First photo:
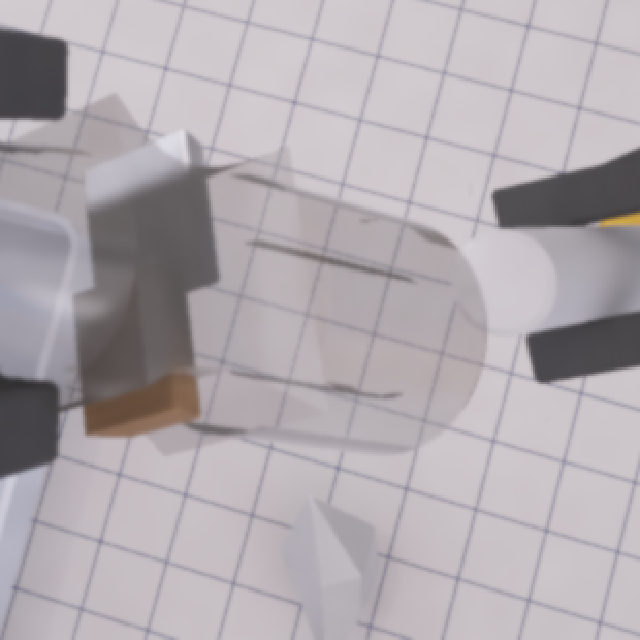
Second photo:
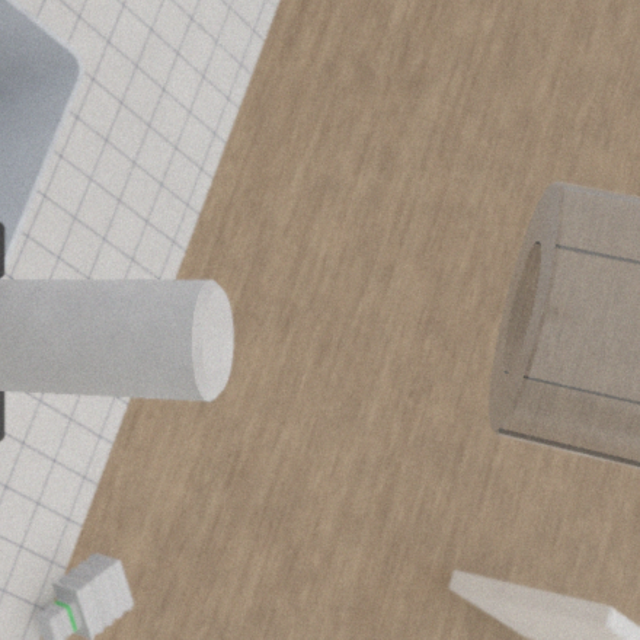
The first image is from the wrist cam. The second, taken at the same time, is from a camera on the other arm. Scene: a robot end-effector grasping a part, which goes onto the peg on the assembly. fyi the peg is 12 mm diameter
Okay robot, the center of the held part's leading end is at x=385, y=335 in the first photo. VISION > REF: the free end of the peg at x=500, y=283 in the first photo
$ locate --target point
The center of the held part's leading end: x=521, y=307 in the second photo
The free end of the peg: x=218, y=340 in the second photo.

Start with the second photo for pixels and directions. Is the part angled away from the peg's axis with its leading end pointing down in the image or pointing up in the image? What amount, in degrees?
up, 12°

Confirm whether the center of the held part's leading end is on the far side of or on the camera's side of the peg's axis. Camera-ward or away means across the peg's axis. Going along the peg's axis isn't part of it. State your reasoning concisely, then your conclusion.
The second photo: leading end at x=521, y=307, peg at x=218, y=340
The first photo: leading end at x=385, y=335, peg at x=500, y=283
Let g be the gap along the axis, d the offset away from the second photo's camera, and s the offset downward in the second photo
s ≈ -3.6 mm
In the second photo it looks 27.1 mm out along the axis: 0.96 g + 0.29 d = 27.1
In the first photo it looks 11.8 mm out along the axis: 0.31 g + 0.95 d + 0.04 s = 11.8
Solving: g = 27.1 mm, d = 3.7 mm
So: far side

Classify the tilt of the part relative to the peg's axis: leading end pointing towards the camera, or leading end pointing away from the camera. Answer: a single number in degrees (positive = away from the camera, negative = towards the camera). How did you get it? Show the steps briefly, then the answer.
If it were straight, the part would be seen about 86° from end-on
It's seen about 98° from end-on
Its back end leans 98 - 86 = 12° away from the camera, so its leading end points towards the camera
So: -12
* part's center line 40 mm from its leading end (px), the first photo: x=105, y=278
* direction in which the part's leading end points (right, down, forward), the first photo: [0.72, 0.20, 0.67]
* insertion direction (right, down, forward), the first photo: [0.54, 0.04, 0.84]
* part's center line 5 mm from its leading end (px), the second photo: x=580, y=320
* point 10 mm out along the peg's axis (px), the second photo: x=321, y=343
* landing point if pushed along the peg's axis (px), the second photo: x=230, y=304
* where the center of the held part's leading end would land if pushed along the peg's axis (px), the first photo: x=474, y=320

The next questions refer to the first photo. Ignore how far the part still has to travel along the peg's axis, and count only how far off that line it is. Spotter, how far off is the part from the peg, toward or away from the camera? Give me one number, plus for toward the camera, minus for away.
-3.8 mm

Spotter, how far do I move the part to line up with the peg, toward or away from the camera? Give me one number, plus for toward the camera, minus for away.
+3.8 mm

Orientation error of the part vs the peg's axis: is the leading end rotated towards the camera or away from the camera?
towards

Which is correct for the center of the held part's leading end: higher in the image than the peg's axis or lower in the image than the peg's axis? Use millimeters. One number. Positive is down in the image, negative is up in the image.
3.7

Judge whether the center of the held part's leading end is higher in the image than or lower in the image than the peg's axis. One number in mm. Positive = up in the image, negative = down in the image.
-3.7
